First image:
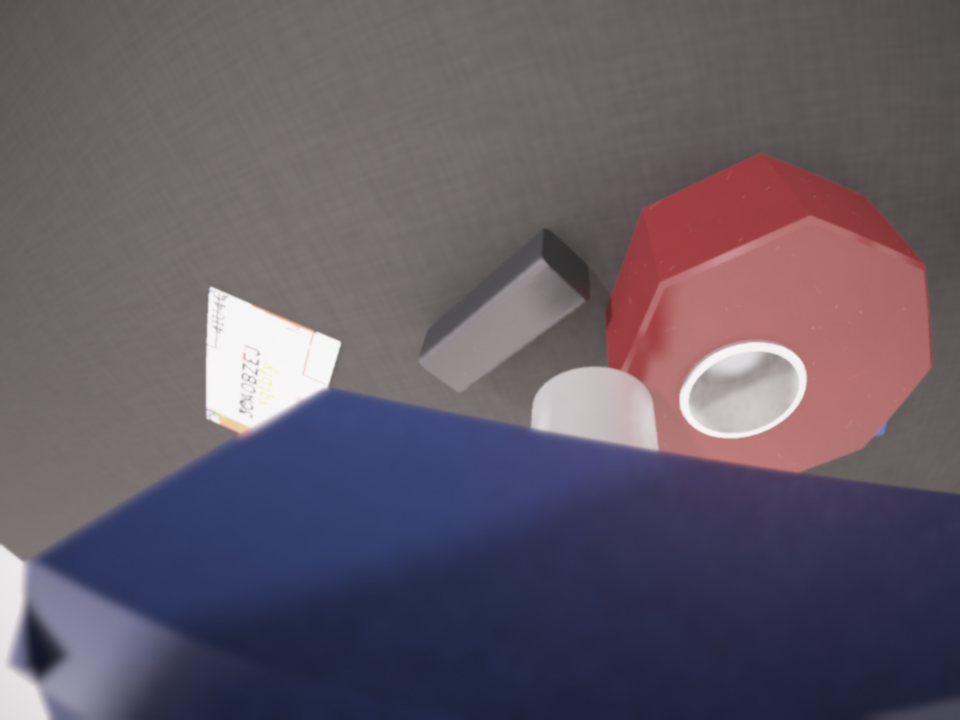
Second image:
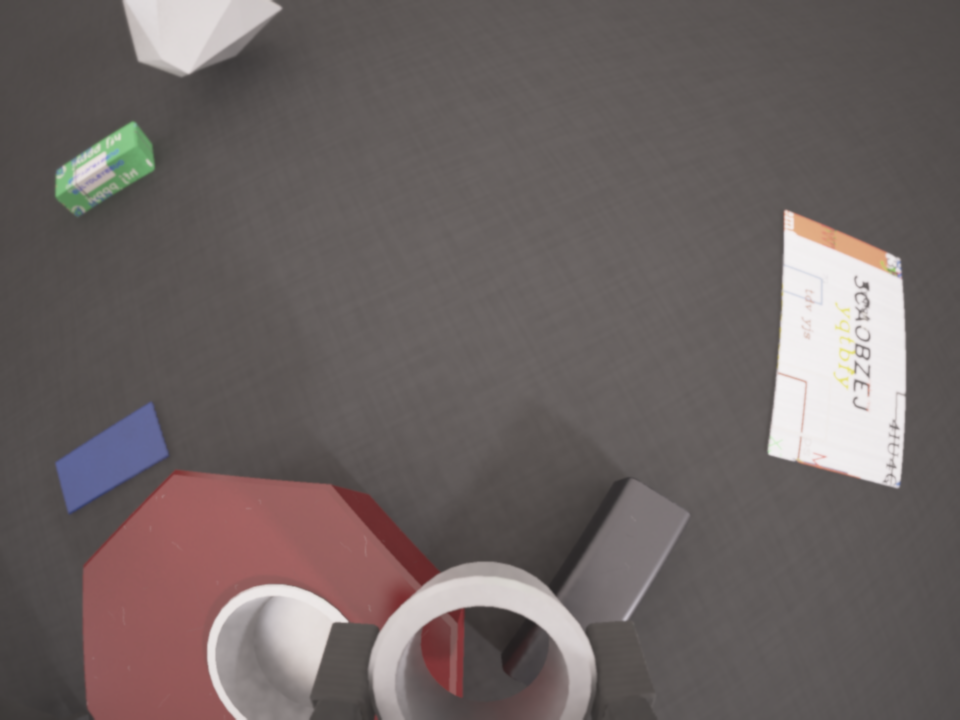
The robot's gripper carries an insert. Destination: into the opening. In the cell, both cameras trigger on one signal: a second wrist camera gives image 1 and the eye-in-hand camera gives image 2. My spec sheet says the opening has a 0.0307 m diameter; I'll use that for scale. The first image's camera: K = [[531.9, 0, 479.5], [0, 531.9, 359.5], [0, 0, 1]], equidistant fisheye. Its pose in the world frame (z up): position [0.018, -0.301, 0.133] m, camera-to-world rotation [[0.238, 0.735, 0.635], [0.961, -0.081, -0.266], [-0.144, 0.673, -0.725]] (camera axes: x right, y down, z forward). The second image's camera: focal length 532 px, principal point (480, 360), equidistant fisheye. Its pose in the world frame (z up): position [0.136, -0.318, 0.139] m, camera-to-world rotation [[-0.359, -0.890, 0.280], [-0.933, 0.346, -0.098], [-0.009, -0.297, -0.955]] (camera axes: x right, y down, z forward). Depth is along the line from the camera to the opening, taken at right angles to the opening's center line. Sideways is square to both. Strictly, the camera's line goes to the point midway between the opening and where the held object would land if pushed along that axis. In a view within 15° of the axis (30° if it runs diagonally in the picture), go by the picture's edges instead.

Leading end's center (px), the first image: (592, 411)
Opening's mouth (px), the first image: (744, 395)
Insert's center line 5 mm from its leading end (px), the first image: (593, 426)
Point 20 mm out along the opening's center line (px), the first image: (760, 457)
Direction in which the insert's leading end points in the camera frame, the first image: [0.13, -0.68, 0.72]
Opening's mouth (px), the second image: (283, 669)
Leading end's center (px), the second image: (484, 643)
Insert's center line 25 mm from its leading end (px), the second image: (481, 685)
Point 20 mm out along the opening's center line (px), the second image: (240, 698)
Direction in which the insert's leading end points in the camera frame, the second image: [0.02, 0.30, 0.95]
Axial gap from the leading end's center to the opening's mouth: 5.9 mm
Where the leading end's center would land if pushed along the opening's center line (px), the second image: (484, 636)
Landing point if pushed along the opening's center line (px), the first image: (592, 393)
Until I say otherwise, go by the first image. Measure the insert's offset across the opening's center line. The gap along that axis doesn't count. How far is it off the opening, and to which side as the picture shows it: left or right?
39.0 mm to the left
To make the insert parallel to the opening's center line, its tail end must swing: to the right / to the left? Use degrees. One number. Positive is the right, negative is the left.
-1
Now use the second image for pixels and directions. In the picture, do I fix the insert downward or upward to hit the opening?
Fix it downward in the picture.
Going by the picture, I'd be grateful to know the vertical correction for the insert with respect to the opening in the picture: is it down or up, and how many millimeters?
Down, 9.5 mm
